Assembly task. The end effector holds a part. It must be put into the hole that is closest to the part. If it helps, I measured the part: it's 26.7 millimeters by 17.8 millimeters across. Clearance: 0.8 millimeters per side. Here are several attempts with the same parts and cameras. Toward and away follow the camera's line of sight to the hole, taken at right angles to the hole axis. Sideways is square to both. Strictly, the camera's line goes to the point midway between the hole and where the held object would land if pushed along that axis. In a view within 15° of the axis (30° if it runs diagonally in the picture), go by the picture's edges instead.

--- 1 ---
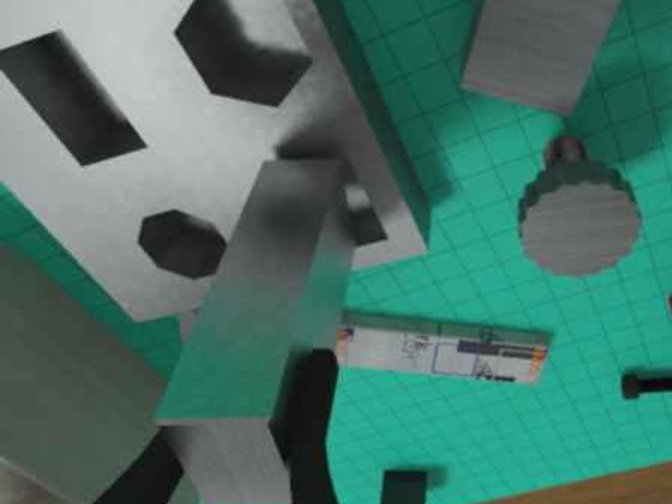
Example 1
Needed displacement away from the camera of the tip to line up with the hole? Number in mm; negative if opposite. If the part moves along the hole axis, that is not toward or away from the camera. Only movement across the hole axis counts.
1.4

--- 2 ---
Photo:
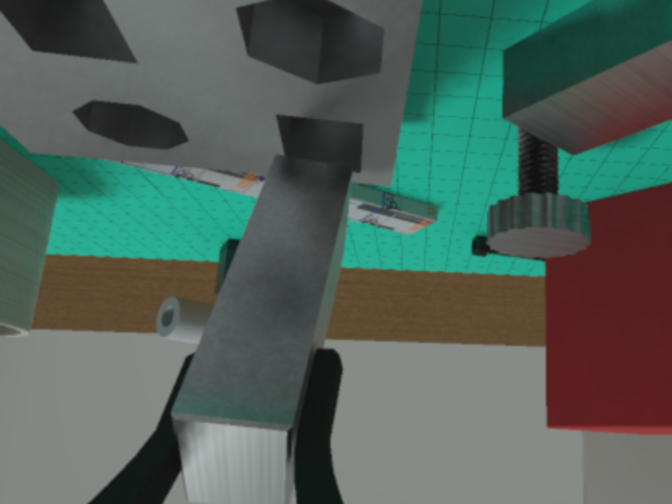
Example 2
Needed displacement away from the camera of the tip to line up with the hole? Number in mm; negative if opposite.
-5.0

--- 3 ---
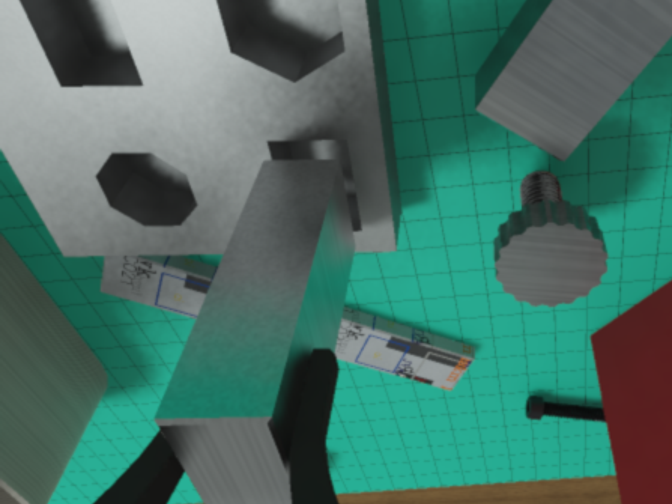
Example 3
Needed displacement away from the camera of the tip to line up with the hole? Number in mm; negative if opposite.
0.0

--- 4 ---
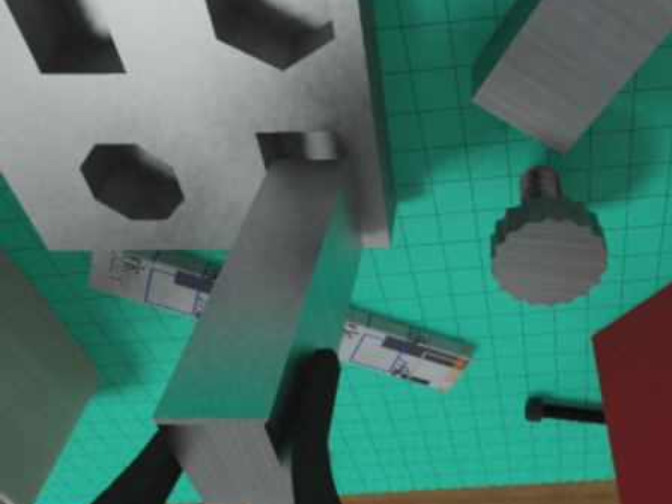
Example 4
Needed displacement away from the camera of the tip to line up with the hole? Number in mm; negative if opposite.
-2.6

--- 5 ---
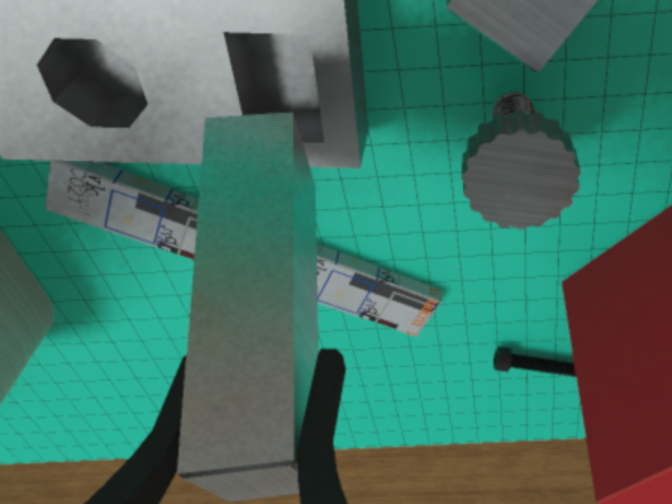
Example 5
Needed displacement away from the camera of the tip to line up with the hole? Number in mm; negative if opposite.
-4.9

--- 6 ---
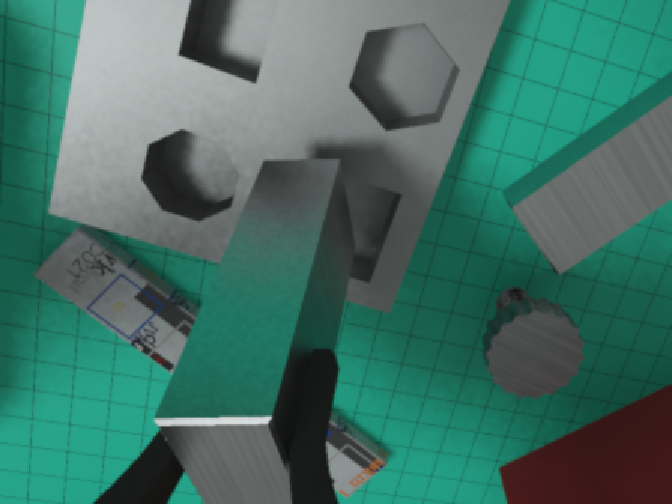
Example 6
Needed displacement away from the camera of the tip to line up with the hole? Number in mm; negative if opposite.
9.1

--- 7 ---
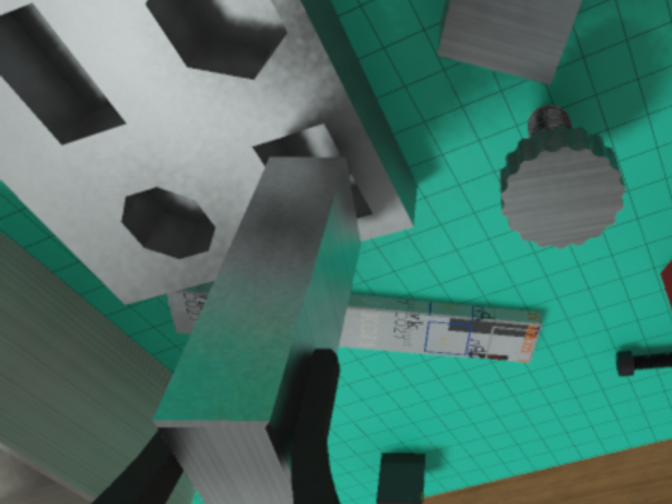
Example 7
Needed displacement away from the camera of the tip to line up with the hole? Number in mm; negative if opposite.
-0.6

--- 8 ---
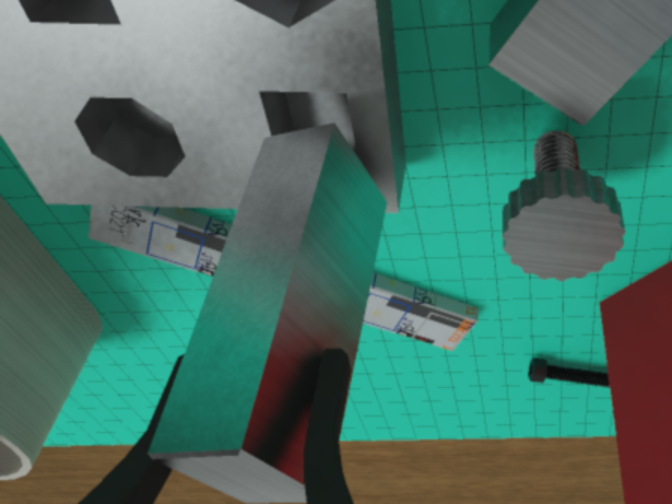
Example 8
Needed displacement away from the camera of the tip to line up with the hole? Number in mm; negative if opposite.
-1.8
